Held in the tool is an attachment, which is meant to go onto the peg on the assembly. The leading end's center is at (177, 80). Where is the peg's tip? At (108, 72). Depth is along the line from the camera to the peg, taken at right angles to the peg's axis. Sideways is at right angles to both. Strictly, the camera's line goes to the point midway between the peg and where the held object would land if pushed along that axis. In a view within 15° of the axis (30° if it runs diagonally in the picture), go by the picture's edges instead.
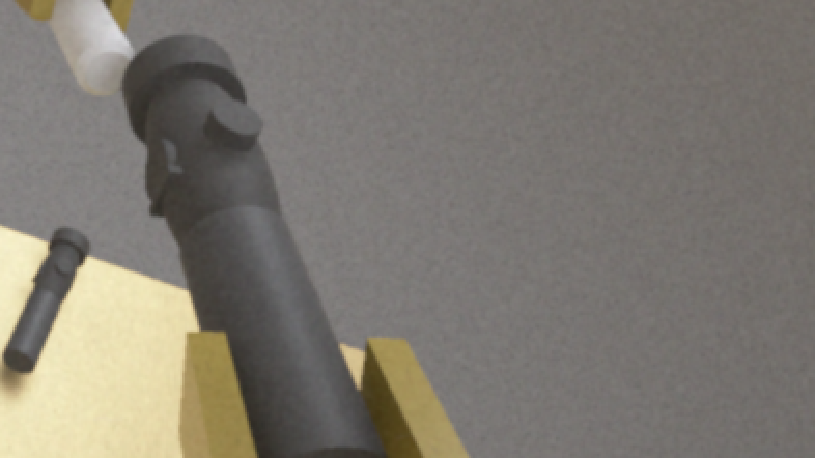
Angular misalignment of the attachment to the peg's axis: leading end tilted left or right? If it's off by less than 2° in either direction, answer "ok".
right
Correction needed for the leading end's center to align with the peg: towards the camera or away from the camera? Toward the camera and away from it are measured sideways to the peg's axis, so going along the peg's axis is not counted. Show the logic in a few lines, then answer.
Leading end at (177, 80), peg at (108, 72)
Gap along the axis ≈ 2.4 mm
Pushed straight on, it lands at (173, 74)
Its miss has a component of 36.2 px away from the camera
Scale that way ≈ 4.24 px/mm
Offset = 36.2 / 4.24 = 8.5 mm
Answer: towards
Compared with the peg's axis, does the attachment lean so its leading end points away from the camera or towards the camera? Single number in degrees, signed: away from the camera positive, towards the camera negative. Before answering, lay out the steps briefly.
If it were straight, the attachment would be seen about 36° from end-on
It's seen about 40° from end-on
Its back end leans 40 - 36 = 4° away from the camera, so its leading end points towards the camera
Answer: -4
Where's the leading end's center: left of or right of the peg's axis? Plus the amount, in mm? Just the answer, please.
10.6 mm right
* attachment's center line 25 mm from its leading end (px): (209, 170)
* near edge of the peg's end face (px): (97, 55)
